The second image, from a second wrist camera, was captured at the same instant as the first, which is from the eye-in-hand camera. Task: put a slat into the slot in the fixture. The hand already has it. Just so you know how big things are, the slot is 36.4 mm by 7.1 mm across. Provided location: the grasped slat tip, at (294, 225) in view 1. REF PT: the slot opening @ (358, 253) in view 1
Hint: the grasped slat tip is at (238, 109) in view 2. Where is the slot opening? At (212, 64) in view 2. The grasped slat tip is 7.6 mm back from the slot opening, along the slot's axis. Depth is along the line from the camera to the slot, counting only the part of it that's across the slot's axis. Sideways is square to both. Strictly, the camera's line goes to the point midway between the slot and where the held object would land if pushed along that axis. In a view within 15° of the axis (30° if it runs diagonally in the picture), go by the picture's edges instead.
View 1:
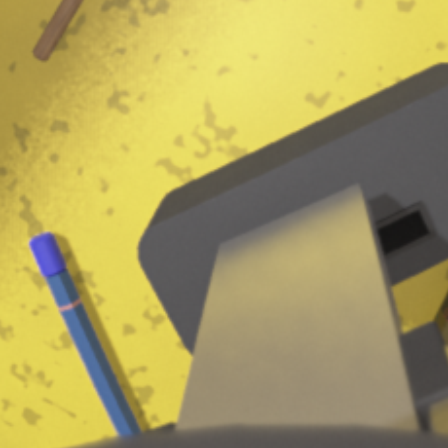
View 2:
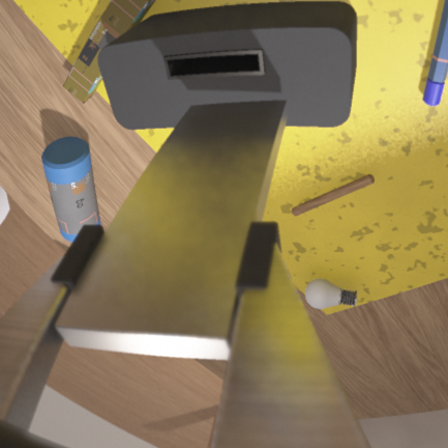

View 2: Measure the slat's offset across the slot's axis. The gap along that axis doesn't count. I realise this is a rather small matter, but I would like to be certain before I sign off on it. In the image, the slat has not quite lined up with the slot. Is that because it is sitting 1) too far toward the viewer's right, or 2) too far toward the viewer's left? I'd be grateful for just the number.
1

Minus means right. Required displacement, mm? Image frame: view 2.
18.1 mm

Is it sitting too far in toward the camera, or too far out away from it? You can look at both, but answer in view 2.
Too far out away from it

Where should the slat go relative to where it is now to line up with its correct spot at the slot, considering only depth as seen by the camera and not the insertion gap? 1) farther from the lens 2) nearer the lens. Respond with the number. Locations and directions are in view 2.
2

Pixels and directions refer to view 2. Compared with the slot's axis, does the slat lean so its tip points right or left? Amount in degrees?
Left, 1 degree

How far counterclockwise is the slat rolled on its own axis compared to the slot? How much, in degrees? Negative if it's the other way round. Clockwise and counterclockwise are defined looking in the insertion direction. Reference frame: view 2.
0

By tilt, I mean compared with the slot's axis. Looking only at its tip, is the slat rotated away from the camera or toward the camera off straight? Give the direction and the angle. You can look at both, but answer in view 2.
Away from the camera, 7°

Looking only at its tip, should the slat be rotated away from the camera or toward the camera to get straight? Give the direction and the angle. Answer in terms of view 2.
Toward the camera, 7°

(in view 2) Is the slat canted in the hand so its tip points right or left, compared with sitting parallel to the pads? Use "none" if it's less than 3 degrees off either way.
none

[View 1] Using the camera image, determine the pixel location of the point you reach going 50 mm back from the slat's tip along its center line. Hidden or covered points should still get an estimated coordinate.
(293, 329)

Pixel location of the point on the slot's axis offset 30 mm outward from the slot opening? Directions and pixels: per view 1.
(375, 295)

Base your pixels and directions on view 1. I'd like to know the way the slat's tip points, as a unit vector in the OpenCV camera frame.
[0.04, -0.23, 0.97]

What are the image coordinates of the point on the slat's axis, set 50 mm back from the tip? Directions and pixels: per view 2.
(200, 186)

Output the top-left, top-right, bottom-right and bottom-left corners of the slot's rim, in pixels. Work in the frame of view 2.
(166, 60), (258, 53), (260, 71), (170, 76)

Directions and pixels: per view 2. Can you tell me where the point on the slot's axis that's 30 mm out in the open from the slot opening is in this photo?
(179, 102)

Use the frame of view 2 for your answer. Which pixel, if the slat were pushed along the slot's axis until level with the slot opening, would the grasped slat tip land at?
(244, 100)

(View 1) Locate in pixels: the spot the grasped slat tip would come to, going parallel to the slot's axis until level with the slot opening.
(293, 217)
